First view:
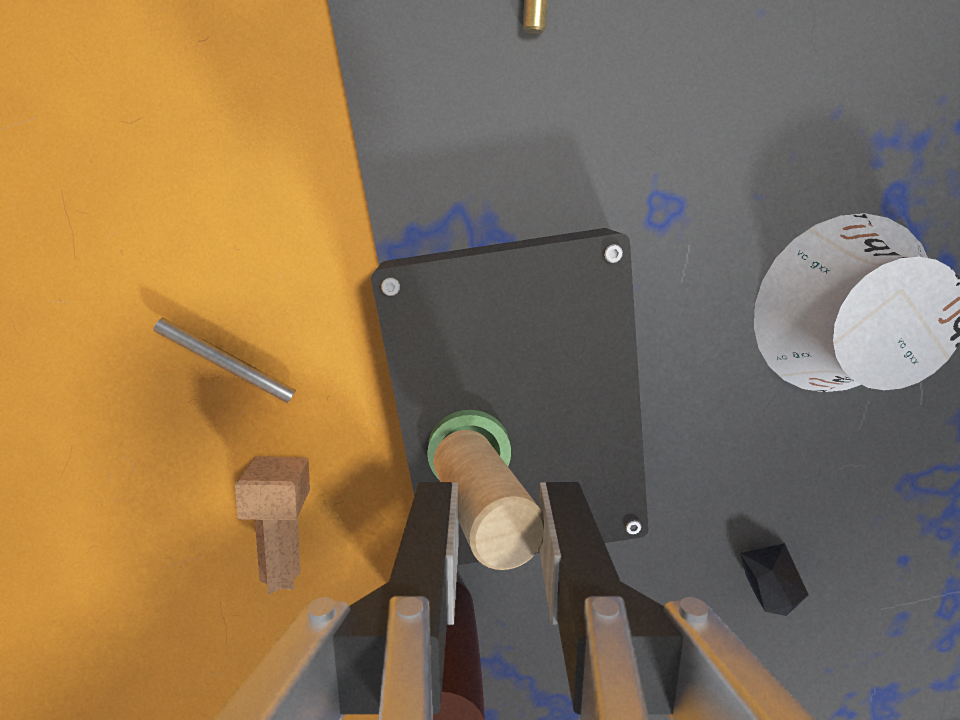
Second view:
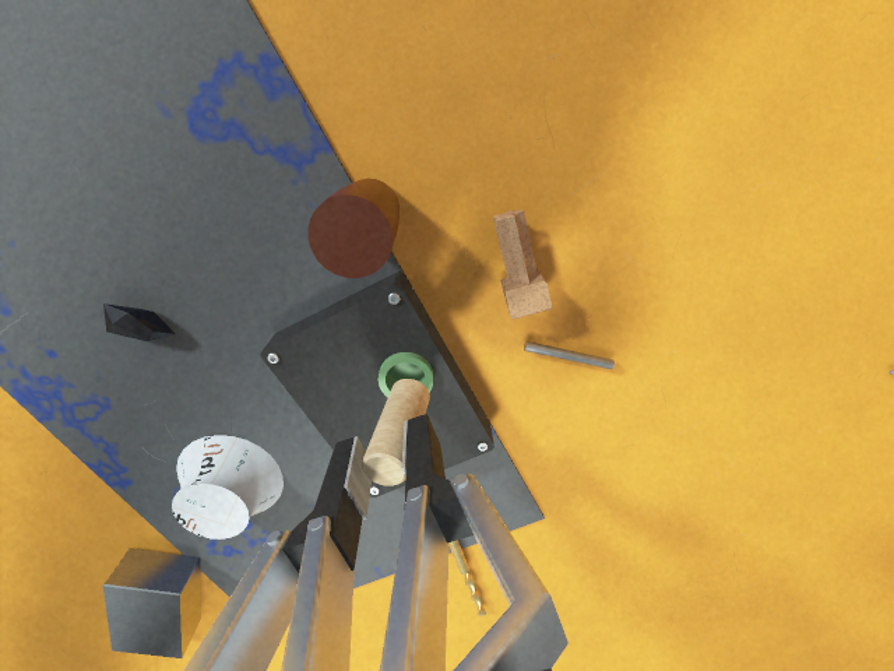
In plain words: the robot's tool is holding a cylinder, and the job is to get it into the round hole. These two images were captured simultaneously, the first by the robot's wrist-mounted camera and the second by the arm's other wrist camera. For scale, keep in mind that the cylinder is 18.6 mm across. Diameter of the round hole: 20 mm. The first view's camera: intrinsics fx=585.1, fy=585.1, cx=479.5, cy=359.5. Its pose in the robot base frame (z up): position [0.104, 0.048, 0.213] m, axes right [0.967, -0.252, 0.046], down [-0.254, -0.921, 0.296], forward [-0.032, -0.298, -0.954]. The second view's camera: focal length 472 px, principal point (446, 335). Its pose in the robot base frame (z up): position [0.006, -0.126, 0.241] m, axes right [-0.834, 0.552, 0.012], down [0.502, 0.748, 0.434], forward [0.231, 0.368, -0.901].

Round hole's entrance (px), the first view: (469, 453)
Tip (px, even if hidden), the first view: (462, 457)
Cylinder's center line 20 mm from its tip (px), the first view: (479, 484)
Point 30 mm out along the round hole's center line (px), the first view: (472, 503)
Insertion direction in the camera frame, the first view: [-0.05, -0.30, 0.95]
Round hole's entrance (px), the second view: (405, 380)
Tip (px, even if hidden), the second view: (411, 392)
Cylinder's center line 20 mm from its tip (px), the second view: (400, 421)
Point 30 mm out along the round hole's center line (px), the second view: (401, 416)
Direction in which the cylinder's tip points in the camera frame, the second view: [0.16, -0.55, 0.82]
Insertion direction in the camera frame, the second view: [-0.01, -0.43, 0.90]
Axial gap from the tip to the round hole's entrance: 7.8 mm
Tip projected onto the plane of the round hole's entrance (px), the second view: (412, 383)
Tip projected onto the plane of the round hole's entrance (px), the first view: (462, 446)
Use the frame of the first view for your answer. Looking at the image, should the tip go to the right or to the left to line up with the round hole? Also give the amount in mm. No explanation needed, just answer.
2.2 mm right
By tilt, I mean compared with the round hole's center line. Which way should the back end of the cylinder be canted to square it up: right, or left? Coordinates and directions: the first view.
It should be canted left.
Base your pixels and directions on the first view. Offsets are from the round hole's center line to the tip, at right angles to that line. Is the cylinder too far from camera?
No
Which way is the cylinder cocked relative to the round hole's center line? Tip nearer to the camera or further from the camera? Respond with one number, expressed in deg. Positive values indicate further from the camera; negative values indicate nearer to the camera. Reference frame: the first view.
4
